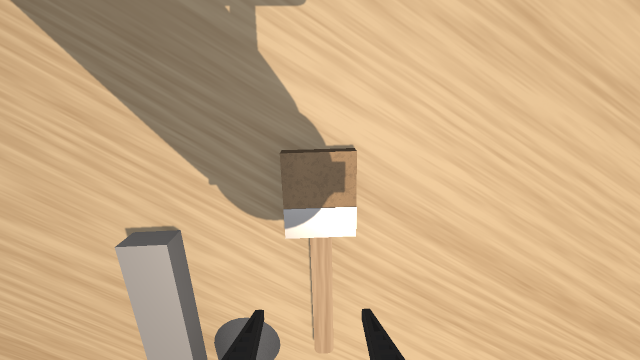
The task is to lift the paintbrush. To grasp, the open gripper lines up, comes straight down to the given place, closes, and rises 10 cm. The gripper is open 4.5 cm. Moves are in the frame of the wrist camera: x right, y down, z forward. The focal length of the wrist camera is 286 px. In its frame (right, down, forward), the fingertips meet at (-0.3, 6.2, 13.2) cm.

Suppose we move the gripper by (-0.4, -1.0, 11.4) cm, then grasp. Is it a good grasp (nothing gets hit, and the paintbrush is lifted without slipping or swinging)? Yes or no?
Yes

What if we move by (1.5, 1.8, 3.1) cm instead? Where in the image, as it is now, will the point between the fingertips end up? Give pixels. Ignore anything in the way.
(341, 319)

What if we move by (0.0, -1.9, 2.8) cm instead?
(314, 256)

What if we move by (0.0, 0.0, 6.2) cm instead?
(315, 271)

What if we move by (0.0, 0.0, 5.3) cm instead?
(315, 275)
